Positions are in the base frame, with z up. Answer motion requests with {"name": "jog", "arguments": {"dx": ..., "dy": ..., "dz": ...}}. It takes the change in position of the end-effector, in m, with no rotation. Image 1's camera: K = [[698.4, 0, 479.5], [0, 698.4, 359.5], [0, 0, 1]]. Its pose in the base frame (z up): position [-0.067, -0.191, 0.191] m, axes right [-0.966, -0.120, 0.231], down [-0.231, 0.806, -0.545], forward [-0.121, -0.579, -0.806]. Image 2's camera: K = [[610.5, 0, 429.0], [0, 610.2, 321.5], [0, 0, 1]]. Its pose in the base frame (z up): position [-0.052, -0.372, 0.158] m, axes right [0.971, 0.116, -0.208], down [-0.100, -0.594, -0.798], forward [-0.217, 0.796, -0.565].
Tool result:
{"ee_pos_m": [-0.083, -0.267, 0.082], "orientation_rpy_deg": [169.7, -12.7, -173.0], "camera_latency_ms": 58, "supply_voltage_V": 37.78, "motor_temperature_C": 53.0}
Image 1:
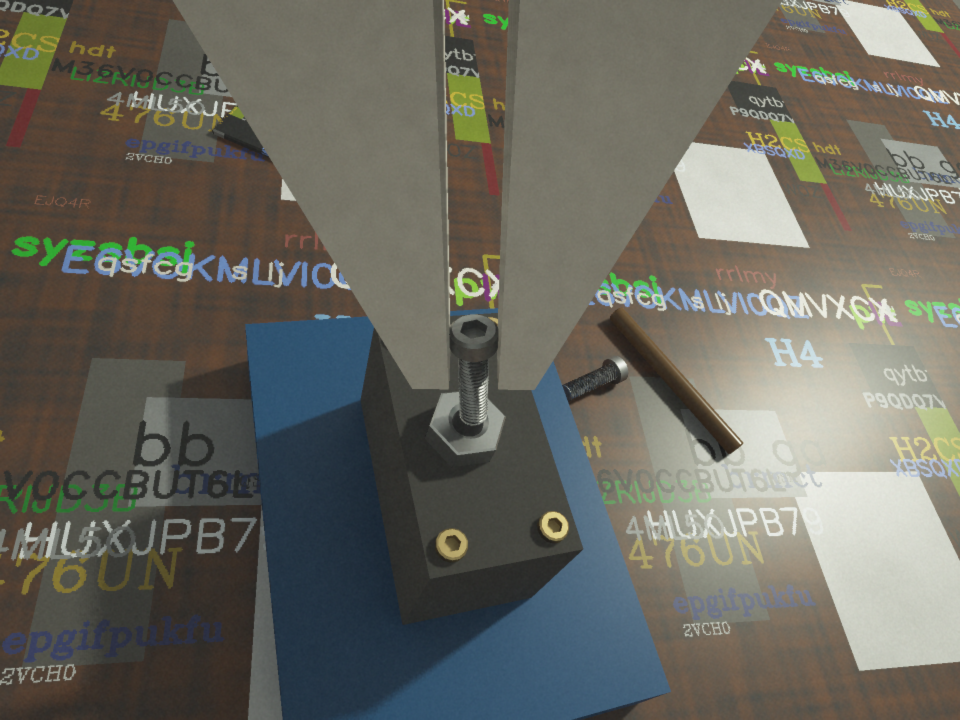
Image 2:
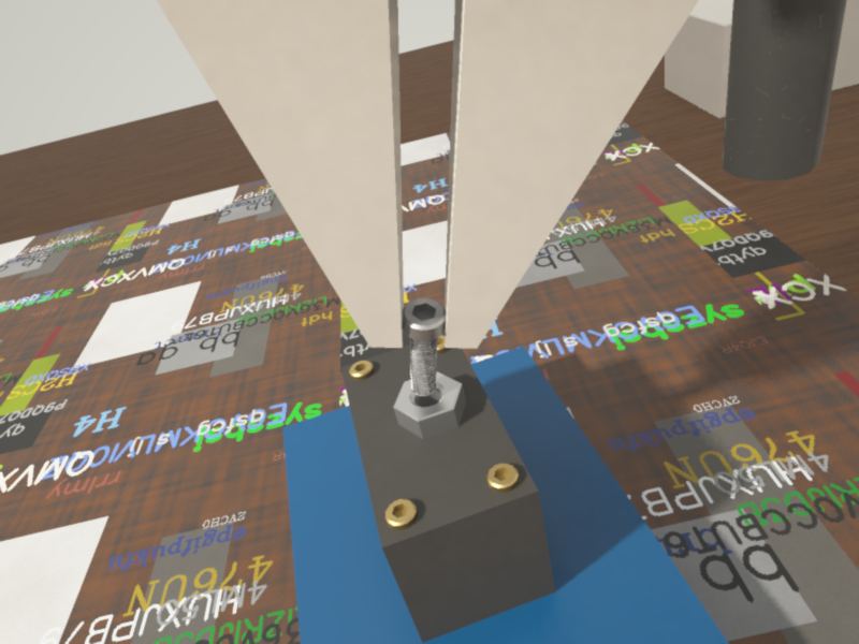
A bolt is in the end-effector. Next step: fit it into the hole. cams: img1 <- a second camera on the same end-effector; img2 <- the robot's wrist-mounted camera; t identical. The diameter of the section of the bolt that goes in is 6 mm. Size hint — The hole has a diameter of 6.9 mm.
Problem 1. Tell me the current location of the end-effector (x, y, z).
[-0.083, -0.267, 0.082]
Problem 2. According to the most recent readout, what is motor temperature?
53.0 C
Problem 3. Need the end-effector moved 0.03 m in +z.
{"name": "jog", "arguments": {"dx": 0.000, "dy": 0.000, "dz": 0.030}}
